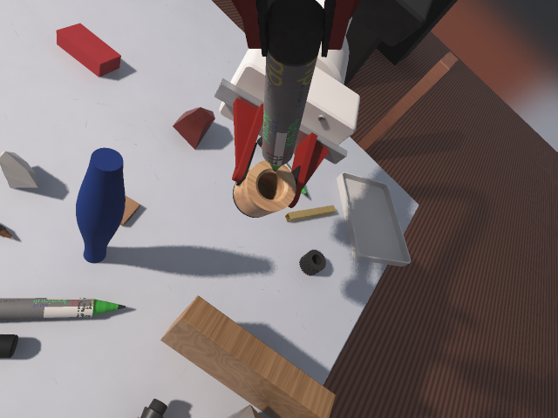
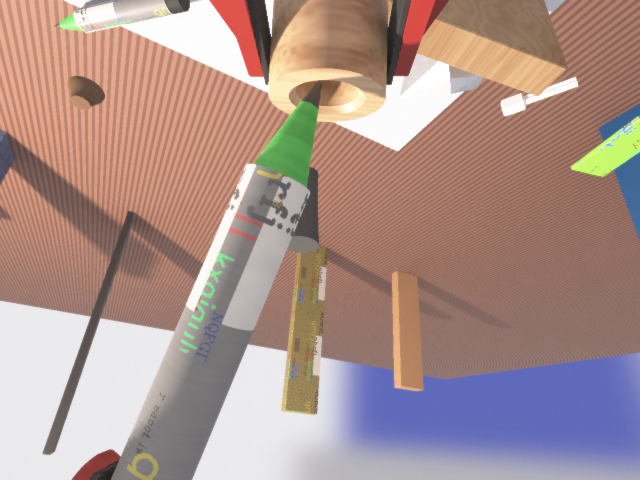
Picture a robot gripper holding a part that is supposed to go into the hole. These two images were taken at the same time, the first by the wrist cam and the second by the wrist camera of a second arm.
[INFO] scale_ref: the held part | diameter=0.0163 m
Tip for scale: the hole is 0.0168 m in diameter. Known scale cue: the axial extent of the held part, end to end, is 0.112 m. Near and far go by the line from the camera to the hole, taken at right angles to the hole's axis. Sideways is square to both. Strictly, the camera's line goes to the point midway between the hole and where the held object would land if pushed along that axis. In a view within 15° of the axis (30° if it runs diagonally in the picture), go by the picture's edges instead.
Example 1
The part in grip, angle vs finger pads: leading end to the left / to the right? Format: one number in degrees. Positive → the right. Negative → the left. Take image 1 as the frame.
-5
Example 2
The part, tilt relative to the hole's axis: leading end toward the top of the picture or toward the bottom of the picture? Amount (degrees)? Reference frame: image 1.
down, 16°
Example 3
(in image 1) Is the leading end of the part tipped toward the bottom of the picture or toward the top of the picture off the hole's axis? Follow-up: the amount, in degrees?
down, 16°
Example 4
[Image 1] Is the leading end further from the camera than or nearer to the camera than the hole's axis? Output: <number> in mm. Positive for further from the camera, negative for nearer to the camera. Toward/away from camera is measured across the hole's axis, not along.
6
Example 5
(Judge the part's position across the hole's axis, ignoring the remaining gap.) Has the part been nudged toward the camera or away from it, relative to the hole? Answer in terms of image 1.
Away from it
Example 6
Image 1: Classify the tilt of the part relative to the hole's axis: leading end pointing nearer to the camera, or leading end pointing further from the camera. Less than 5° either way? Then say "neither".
further
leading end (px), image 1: [274, 170]
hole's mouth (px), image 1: [272, 185]
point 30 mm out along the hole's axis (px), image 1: [293, 173]
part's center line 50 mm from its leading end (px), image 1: [281, 127]
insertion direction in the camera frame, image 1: [-0.38, 0.14, 0.91]
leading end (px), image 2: [319, 83]
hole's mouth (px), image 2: [326, 99]
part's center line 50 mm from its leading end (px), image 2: [237, 276]
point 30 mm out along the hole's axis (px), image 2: [322, 211]
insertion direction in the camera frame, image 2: [0.04, -1.00, 0.08]
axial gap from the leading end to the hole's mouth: 0 mm
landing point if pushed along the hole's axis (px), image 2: [319, 81]
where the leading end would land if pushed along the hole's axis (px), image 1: [274, 170]
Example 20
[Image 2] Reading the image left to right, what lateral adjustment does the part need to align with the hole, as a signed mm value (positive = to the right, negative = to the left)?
+2 mm
